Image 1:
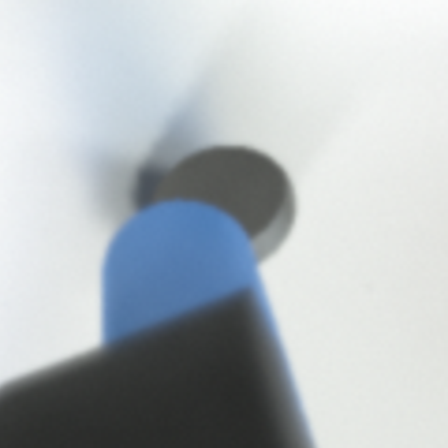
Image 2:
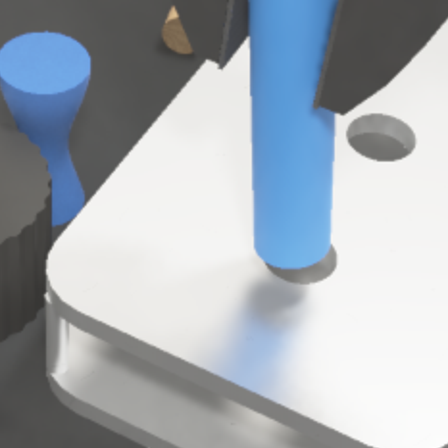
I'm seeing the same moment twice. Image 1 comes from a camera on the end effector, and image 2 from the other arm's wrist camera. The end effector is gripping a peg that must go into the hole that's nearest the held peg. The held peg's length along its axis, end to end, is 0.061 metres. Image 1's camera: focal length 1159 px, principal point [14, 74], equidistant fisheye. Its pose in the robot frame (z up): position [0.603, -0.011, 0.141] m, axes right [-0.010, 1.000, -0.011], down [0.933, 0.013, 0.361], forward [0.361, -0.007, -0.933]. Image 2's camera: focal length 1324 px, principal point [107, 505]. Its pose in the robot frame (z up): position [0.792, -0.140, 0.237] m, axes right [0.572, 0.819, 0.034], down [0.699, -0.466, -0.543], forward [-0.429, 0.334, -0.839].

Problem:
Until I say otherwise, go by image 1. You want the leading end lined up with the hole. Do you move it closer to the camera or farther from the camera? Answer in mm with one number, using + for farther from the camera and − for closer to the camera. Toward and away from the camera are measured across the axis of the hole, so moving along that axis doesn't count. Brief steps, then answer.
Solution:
Image 1: leading end at [179, 274], hole at [224, 212]
Image 2: leading end at [292, 242], hole at [300, 256]
Let g be the gap along the axis, d the offset away from image 1's camera, and s the offset to the right in image 1
s ≈ -6.1 mm
In image 1 it looks 4.4 mm out along the axis: 0.49 g + 0.87 d + 0.04 s = 4.4
In image 2 it looks 2.3 mm out along the axis: 0.7 g - 0.28 d + 0.65 s = 2.3
Solving: g = 9.0 mm, d = 0.2 mm
=> -0.2

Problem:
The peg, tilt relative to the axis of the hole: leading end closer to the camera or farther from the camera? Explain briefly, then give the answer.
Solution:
If it were straight, the peg would be seen about 32° from end-on
It's seen about 23° from end-on
Its back end leans 32 - 23 = 9° closer to the camera, so its leading end points farther from the camera
=> Farther

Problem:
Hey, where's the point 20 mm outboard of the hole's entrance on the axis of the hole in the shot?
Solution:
[256, 315]

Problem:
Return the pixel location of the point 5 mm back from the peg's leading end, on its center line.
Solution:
[182, 294]

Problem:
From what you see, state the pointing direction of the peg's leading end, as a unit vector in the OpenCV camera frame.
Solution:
[0.07, -0.22, 0.97]

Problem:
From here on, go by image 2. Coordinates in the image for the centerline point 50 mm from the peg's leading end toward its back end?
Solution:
[294, 19]

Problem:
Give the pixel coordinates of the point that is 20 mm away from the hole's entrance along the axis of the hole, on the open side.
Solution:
[316, 184]

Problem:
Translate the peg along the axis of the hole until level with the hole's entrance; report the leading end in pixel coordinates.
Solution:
[285, 273]

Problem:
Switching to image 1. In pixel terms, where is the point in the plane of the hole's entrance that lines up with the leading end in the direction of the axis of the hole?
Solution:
[169, 230]

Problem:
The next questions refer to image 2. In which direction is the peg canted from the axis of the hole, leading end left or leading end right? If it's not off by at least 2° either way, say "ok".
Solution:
Right

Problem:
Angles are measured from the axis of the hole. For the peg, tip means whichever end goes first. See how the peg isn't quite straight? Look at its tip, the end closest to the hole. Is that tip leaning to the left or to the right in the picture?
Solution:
Right

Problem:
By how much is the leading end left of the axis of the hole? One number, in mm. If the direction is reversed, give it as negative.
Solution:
2.2
